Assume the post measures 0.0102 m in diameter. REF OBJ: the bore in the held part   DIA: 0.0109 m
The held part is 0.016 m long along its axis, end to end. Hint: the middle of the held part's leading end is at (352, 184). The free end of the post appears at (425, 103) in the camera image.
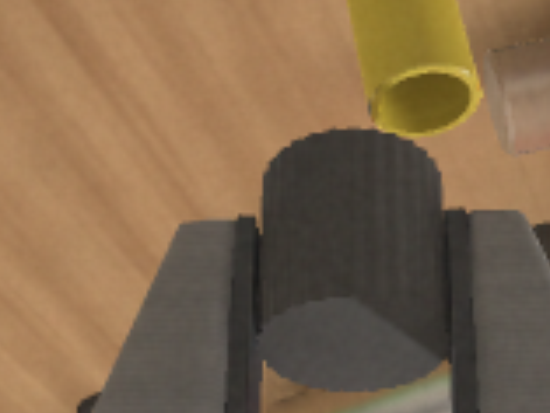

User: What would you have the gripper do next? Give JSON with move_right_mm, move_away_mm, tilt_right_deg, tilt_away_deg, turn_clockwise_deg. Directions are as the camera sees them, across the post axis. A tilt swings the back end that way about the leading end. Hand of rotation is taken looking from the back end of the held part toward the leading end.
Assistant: {"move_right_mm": 7.7, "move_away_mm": -2.0, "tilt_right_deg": 7, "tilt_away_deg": 3, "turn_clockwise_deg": 0}
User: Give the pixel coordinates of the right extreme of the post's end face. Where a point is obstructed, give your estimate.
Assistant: (481, 92)
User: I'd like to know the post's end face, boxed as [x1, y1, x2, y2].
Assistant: [368, 65, 481, 138]
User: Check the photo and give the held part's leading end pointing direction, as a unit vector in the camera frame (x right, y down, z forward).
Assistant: [0.02, -0.84, 0.53]
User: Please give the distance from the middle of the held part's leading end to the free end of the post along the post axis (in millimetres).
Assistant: 5.7 mm
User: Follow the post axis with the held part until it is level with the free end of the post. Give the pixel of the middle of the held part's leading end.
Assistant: (343, 133)
